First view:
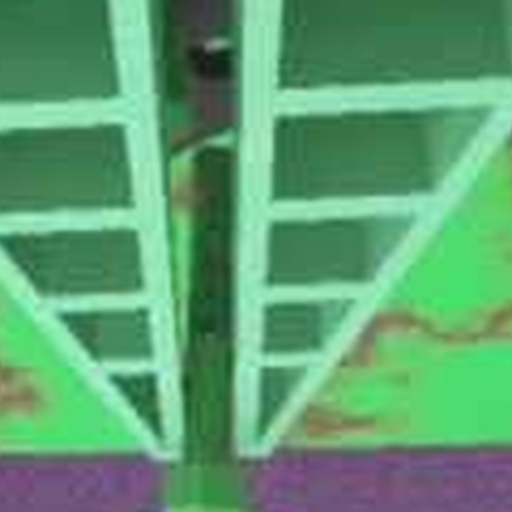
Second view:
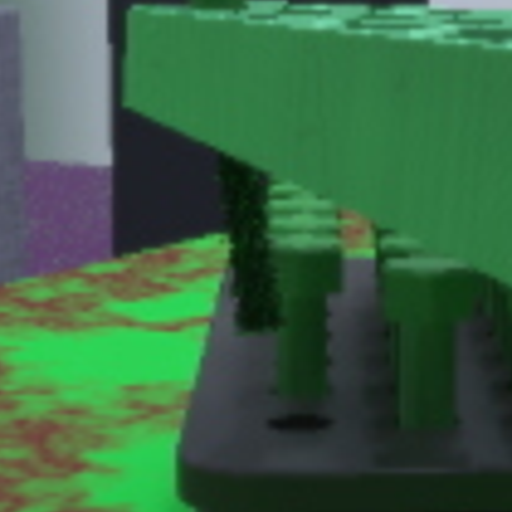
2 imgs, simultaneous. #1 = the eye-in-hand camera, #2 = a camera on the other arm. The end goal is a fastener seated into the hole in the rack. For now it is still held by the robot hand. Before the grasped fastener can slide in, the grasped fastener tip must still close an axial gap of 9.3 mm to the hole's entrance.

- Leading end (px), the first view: (215, 155)
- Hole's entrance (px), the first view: (215, 59)
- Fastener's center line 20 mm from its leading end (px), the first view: (210, 319)
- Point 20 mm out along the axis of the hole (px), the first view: (216, 211)
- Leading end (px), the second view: (260, 331)
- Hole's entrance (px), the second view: (300, 423)
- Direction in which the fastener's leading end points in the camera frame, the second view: [0.12, 0.99, 0.06]
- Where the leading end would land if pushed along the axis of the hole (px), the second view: (261, 417)
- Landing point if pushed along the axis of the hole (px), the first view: (215, 88)
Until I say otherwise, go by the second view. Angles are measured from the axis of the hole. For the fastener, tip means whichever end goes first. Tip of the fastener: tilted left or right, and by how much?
Right by 7°
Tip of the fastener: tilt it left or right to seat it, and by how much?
Left by 7°
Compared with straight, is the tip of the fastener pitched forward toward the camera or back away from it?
The tip is pitched forward toward the camera.
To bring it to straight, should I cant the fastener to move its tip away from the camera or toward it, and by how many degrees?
Tip away from the camera, 7°
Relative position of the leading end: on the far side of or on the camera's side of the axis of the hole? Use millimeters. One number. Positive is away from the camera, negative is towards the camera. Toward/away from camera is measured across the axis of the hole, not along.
2.8
